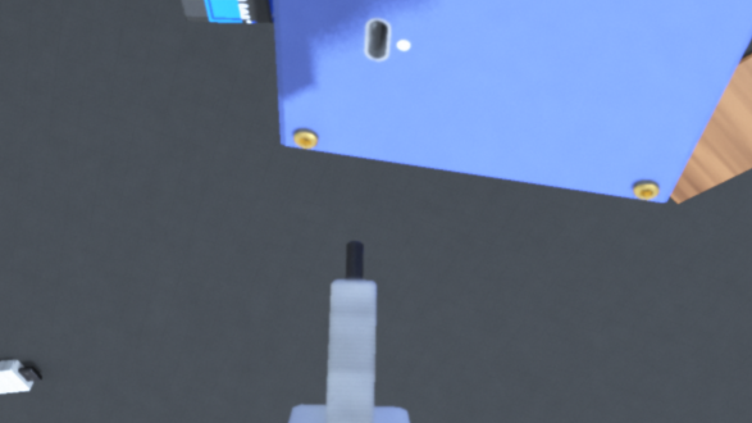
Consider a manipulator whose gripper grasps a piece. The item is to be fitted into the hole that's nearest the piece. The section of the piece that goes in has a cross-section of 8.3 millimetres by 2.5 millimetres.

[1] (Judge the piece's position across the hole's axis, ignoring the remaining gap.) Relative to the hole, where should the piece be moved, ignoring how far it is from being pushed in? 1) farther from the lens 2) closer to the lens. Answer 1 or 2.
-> 2

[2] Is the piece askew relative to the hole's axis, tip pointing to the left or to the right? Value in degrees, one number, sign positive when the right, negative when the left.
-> -9

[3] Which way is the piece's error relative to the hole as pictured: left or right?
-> Right

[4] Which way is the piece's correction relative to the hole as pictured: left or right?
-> Left

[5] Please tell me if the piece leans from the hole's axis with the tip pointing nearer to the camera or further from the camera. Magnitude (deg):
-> 10° nearer

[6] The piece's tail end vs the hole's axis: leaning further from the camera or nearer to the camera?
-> further

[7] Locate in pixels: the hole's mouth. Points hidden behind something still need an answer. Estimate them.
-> (377, 39)

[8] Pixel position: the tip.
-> (355, 250)

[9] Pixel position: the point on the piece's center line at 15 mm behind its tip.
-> (351, 347)

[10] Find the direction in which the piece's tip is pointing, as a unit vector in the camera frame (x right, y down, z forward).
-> [0.02, -0.93, 0.36]

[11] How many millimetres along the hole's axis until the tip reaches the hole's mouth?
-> 39.3 mm

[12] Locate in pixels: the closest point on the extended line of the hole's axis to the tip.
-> (337, 235)

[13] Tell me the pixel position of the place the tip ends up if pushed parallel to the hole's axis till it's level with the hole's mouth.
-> (392, 56)

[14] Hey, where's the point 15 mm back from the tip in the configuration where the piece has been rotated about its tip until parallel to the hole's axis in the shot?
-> (337, 339)

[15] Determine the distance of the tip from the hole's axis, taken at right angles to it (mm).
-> 4.4
